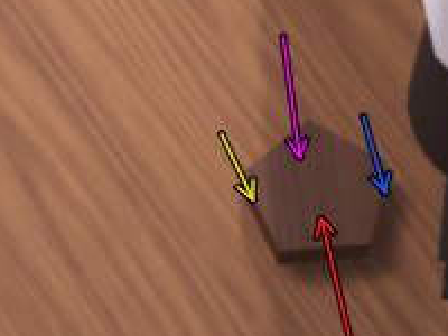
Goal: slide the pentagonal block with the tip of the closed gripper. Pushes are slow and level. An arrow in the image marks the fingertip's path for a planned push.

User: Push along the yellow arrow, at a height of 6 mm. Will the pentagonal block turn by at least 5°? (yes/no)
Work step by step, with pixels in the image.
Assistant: The push goes from (221, 133) to (252, 199).
In the image, it goes mostly down.
The center of mass is at (315, 196).
The push's line passes left of the center of mass.
Pushing down, left of the center of mass, turns it counterclockwise.
Answer: yes
